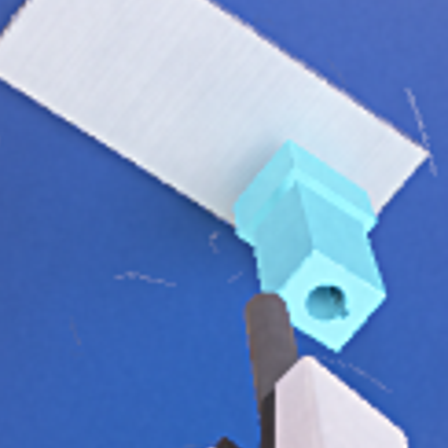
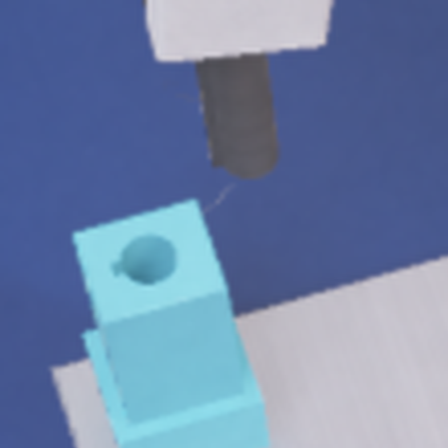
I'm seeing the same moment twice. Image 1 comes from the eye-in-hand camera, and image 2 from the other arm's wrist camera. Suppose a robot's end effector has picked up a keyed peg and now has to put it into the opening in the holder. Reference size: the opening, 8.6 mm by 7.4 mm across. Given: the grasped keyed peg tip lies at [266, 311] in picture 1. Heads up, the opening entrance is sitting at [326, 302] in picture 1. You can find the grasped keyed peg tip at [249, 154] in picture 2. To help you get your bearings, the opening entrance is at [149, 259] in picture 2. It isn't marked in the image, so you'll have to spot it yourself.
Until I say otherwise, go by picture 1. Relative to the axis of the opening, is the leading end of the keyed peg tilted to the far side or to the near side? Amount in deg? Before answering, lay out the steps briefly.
Leading end at [266, 311]
10 mm back along its center line: [272, 347]
If it were straight, that would be at [272, 347]
The difference has a component of 0.0 px to the far side
At about 5.57 px/mm, that's 0.0 / 5.57 = 0.0 mm
Its rear end leans asin(0.0 / 10) = 0° that way
Answer: 0°

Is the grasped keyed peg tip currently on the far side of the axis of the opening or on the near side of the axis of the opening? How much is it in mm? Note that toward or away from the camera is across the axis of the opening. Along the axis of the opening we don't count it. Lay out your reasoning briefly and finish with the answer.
Picture 1: leading end at [266, 311], opening at [326, 302]
Picture 2: leading end at [249, 154], opening at [149, 259]
Let g be the gap along the axis, d the offset away from picture 1's camera, and s the offset to the right in picture 1
s ≈ -10.0 mm
In picture 1 it looks -1.0 mm out along the axis: 0.55 g + 0.84 d + 0.03 s = -1.0
In picture 2 it looks 14.6 mm across the axis (right is positive): -0.81 d - 0.59 s = 14.6
Solving: g = 15.1 mm, d = -10.7 mm
Answer: near side, 10.7 mm

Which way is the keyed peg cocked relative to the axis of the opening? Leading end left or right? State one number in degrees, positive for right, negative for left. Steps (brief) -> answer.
Leading end at [266, 311]
10 mm back along its center line: [272, 347]
If it were straight, that would be at [272, 347]
The difference has a component of 0.0 px left
At about 6.59 px/mm, that's 0.0 / 6.59 = 0.0 mm
Its rear end leans asin(0.0 / 10) = 0° that way
Answer: 0

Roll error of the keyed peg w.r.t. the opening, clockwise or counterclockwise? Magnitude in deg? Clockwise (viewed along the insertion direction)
clockwise, 4°
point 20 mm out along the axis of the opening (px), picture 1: [343, 370]
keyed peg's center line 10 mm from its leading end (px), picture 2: [242, 103]
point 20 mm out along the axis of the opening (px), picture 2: [128, 165]
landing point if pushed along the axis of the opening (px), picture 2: [260, 226]
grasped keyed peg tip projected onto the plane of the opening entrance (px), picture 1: [258, 262]
